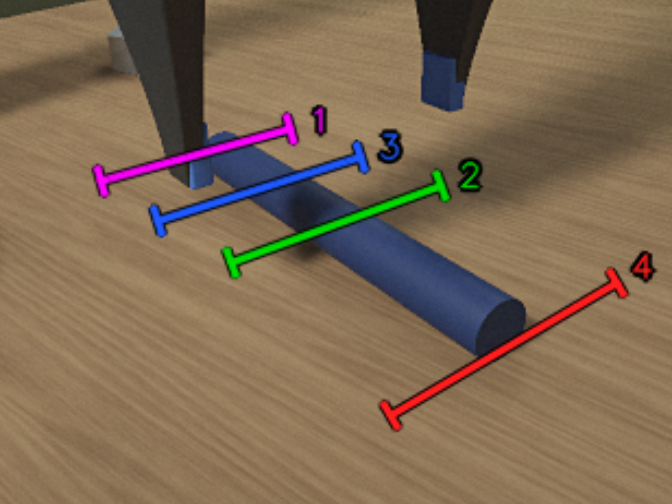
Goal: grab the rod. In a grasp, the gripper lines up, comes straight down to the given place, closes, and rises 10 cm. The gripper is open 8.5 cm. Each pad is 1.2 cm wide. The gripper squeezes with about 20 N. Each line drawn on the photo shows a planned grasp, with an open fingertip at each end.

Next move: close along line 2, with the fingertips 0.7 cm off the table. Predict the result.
It's held firmly, and lifts cleanly.
